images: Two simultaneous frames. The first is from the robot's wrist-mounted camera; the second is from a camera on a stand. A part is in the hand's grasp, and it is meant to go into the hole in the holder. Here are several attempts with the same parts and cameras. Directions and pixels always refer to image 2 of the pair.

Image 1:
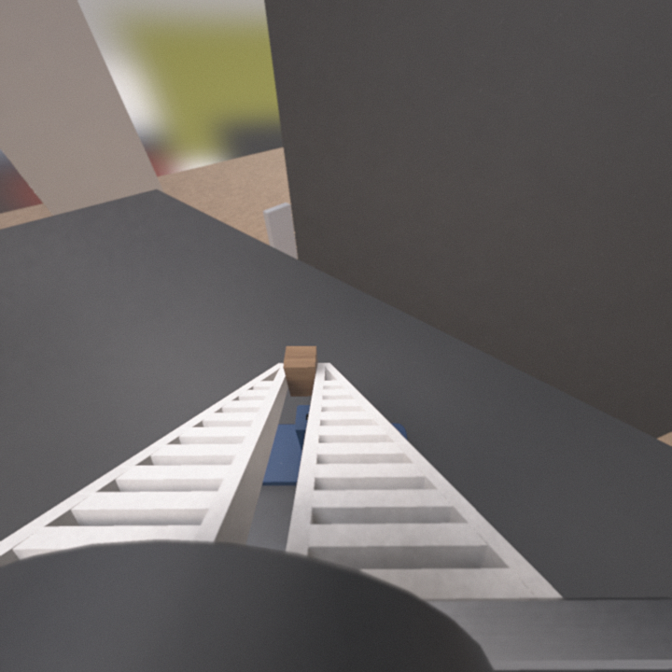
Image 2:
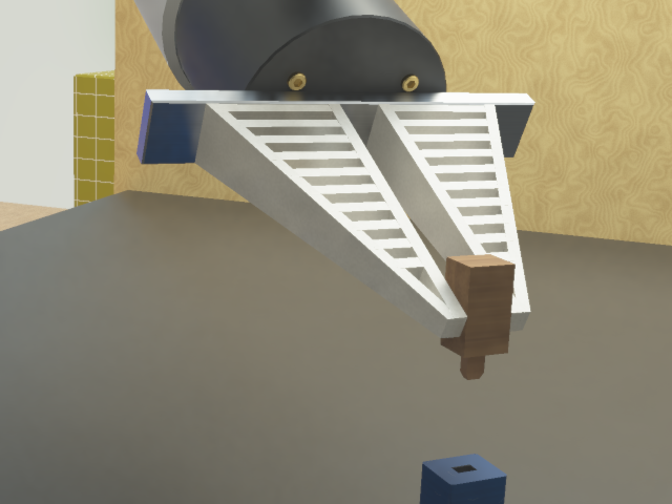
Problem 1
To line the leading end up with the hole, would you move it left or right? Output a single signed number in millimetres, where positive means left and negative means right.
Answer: 0.0

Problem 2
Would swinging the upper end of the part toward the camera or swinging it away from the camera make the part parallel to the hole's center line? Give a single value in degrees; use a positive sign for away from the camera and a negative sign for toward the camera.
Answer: 0

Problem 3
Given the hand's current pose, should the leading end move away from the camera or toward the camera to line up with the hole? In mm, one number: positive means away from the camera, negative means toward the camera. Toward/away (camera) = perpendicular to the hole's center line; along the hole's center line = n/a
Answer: 0.0

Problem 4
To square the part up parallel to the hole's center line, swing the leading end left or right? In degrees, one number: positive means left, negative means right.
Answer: 0

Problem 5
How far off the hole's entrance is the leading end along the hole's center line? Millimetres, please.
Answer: 22.2 mm

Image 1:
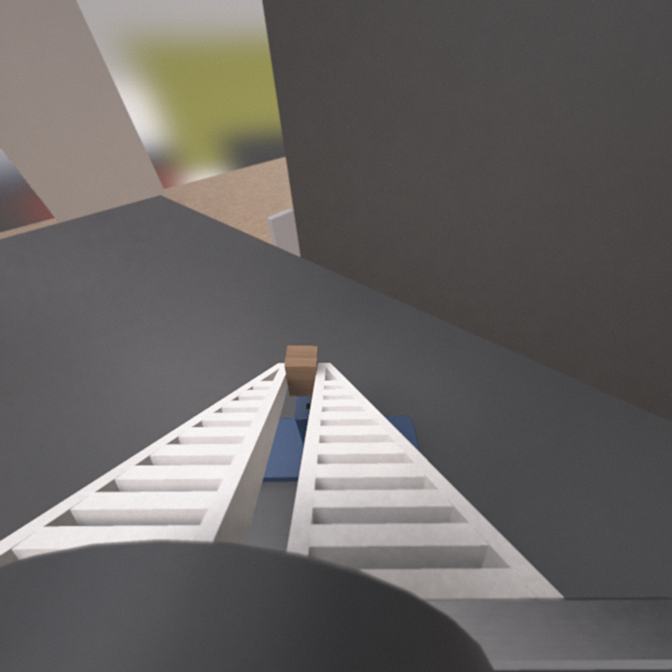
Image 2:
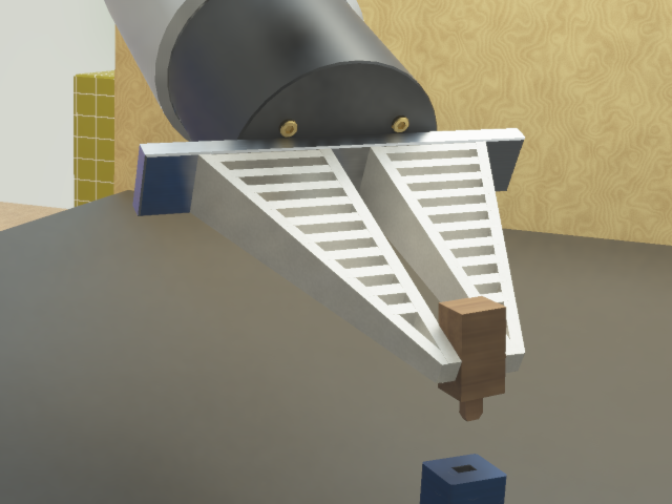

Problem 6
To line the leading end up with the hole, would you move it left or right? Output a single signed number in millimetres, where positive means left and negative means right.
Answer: 0.6

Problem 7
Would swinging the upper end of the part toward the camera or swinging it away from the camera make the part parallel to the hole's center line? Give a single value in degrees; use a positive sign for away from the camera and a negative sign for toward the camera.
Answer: 2

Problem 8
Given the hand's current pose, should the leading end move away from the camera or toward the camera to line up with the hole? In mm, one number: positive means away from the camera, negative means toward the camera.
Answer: -1.6

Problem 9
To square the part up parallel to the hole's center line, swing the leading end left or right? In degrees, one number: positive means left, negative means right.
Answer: 4

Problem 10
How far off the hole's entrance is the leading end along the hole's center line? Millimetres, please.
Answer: 11.8 mm
